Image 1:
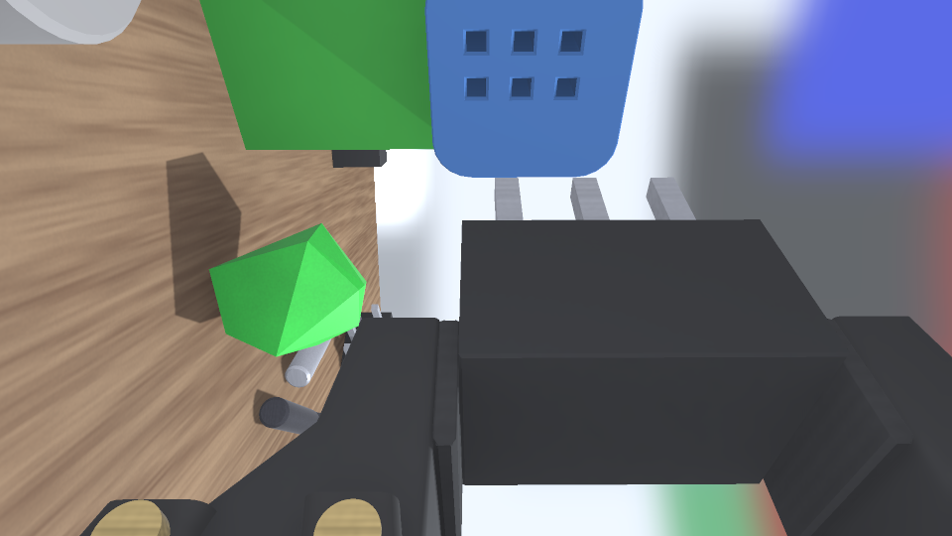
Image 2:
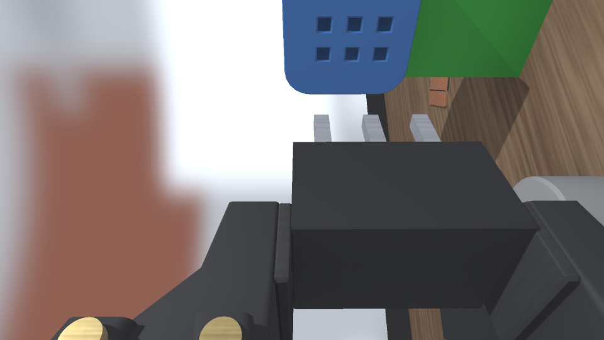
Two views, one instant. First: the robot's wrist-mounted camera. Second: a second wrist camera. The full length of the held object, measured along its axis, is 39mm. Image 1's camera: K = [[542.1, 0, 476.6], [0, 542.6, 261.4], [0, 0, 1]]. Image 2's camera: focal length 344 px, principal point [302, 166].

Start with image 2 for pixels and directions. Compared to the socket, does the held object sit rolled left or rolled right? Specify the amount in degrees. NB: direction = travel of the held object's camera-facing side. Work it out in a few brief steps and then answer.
Across its leading end, its midline runs from [313, 140] to [419, 140]
Matched to the socket, that would run from [313, 140] to [419, 140]
So it's rolled about 0°
Final answer: 0 degrees

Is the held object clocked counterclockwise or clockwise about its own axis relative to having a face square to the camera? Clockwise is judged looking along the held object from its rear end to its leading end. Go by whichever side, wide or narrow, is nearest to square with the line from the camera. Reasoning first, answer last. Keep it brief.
Across its leading end, its midline runs from [313, 140] to [419, 140]
Square to the camera, that would run from [315, 153] to [421, 126]
So it's rolled about 18° clockwise
Final answer: Clockwise

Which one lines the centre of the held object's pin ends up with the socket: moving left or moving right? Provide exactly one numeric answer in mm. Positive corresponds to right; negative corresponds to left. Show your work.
Leading end at [366, 140], socket at [353, 40]
Gap along the axis ≈ 67.4 mm
Pushed straight in, it lands at [342, 41]
Its miss has a component of 10.9 px left
Scale that way ≈ 2.53 px/mm
Offset = 10.9 / 2.53 = 4.3 mm
Final answer: 4.3
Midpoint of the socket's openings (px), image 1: [522, 66]
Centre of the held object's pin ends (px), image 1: [578, 218]
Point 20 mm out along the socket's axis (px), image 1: [528, 99]
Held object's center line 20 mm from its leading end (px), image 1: [599, 306]
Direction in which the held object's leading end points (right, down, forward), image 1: [-0.01, -0.65, 0.76]
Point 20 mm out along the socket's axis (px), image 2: [359, 60]
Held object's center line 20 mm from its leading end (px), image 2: [380, 195]
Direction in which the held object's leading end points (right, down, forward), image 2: [-0.01, -0.65, 0.76]
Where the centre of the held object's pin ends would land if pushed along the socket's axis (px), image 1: [539, 63]

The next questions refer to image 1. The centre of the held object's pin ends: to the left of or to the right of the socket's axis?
Right

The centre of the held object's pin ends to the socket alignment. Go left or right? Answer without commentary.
Left
